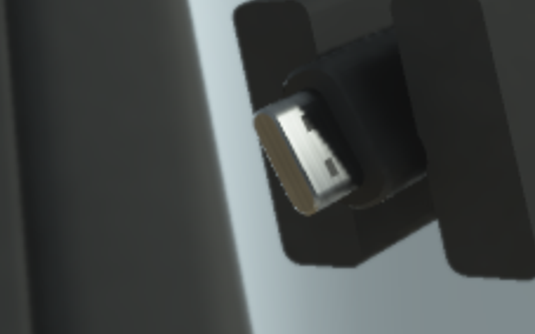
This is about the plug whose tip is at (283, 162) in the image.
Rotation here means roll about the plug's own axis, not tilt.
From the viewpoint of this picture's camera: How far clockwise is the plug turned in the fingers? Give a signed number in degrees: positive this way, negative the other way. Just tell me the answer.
-19
